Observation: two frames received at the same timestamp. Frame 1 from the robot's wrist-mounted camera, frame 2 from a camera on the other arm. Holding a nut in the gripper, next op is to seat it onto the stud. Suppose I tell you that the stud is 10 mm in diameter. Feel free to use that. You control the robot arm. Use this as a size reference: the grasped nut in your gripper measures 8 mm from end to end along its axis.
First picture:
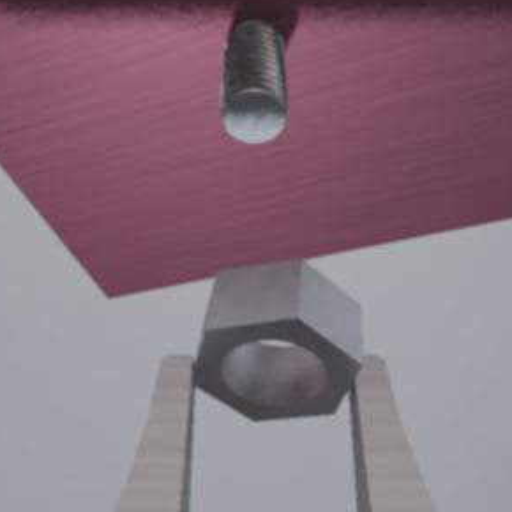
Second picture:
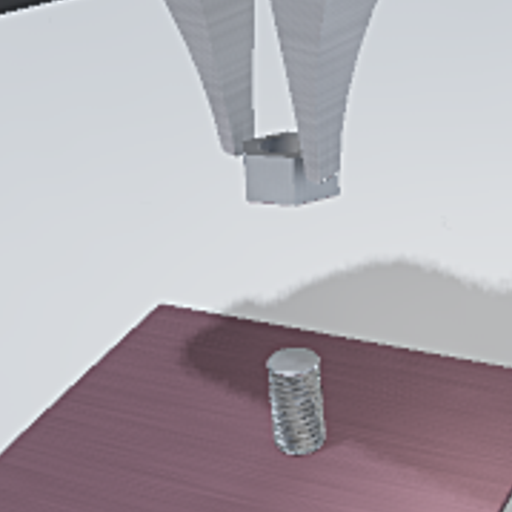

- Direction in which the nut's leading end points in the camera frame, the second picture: [0.02, 0.93, 0.36]
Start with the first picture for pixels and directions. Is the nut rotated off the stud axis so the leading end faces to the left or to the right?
Right
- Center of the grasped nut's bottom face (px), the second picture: (291,191)
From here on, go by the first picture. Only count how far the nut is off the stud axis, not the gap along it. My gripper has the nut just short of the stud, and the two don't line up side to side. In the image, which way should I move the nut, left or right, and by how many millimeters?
Left, 2.9 mm
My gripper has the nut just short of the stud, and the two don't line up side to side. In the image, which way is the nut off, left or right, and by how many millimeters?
Right, 2.9 mm
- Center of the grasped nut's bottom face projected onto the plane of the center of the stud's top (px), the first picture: (274,118)
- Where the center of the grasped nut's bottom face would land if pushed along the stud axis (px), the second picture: (304,365)
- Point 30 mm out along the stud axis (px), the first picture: (253,278)
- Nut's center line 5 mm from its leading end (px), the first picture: (276,348)
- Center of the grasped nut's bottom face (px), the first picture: (279,314)
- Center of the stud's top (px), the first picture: (254,118)
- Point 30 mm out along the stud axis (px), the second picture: (281,214)
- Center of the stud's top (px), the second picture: (293,360)
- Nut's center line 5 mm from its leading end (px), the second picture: (290,163)
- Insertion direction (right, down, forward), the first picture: [0.00, -0.79, 0.61]
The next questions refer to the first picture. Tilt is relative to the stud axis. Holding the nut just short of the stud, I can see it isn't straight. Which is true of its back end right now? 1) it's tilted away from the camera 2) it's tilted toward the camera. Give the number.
2
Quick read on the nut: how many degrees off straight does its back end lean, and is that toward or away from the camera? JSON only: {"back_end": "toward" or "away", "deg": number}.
{"back_end": "toward", "deg": 6}
